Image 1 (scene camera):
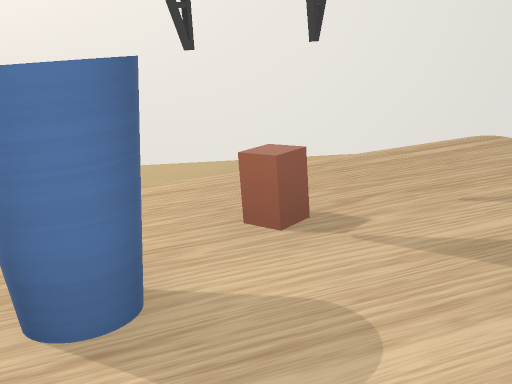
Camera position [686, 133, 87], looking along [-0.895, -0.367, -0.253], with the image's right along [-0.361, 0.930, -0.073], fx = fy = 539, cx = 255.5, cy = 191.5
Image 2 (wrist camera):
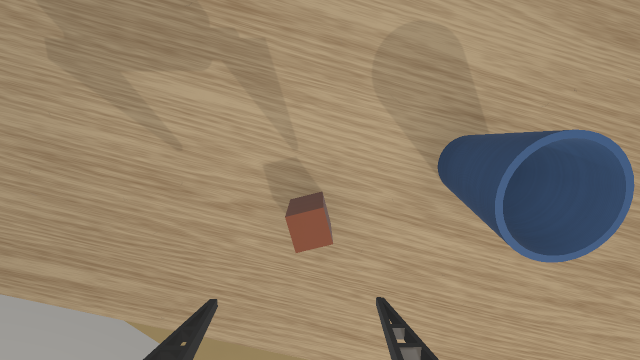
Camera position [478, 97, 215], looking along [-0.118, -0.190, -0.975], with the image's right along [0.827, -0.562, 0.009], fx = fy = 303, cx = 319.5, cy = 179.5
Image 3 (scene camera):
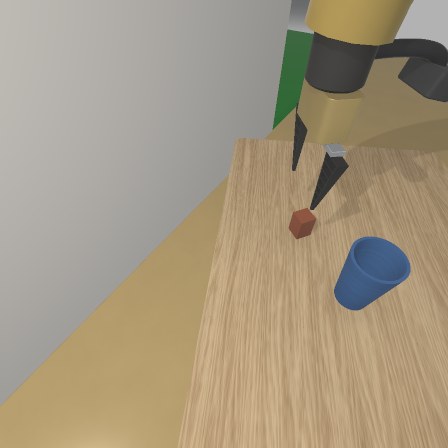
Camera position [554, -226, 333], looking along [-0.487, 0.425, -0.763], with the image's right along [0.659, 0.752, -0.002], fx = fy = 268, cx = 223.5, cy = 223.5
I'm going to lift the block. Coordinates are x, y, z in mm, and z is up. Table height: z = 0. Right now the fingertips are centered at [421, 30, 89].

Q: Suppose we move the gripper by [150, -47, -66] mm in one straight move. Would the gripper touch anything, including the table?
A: Yes.
